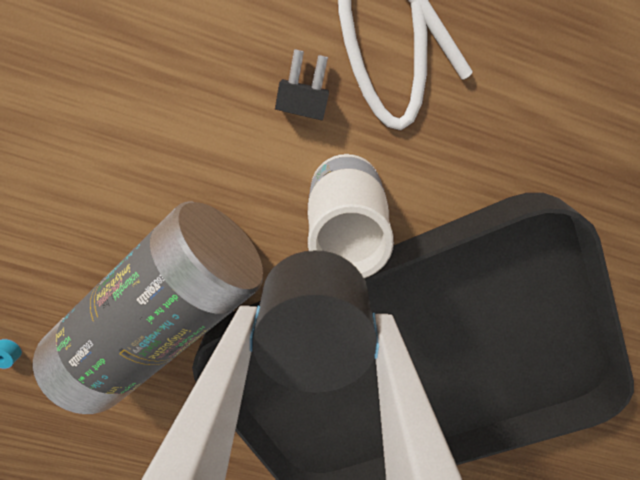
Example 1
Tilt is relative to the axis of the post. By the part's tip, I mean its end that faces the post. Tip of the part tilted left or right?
Left

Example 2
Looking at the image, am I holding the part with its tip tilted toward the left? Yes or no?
Yes

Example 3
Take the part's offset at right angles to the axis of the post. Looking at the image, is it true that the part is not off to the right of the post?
Yes

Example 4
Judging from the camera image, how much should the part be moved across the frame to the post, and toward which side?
15 mm toward the right

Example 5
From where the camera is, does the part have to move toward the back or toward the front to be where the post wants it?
front
